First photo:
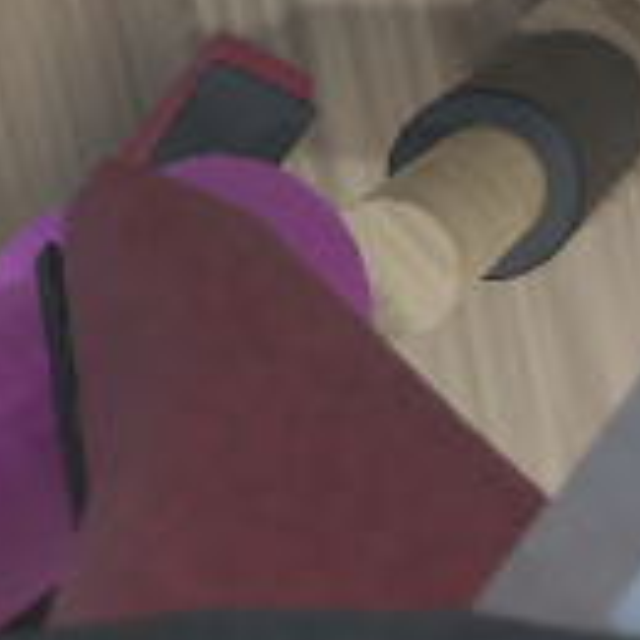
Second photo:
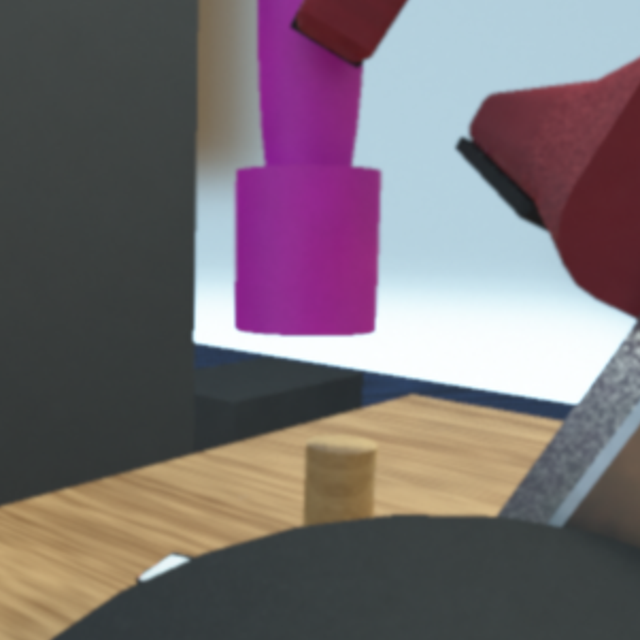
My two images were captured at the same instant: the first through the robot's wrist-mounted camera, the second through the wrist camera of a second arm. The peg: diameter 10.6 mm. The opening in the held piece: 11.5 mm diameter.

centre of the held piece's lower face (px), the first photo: [223, 302]
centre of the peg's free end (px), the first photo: [385, 271]
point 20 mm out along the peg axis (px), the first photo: [317, 331]
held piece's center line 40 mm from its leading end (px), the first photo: [25, 424]
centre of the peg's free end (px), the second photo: [341, 443]
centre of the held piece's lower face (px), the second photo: [304, 331]
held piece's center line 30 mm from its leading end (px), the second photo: [309, 111]
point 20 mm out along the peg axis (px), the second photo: [347, 309]
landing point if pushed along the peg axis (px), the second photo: [300, 449]
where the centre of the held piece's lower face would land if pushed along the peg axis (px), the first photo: [289, 253]

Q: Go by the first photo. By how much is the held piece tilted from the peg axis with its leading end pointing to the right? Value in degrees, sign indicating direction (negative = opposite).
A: -1.3

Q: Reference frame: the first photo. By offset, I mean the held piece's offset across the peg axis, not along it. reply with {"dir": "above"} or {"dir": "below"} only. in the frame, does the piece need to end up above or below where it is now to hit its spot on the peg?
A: {"dir": "below"}

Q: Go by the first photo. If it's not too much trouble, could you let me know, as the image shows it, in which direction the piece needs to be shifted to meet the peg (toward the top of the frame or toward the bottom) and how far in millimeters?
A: Toward the bottom of the frame, 0.6 mm

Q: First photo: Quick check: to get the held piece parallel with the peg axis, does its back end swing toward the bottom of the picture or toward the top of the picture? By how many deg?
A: down, 2.9 degrees

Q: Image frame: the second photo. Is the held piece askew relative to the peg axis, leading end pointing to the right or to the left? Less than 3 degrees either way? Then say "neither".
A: neither
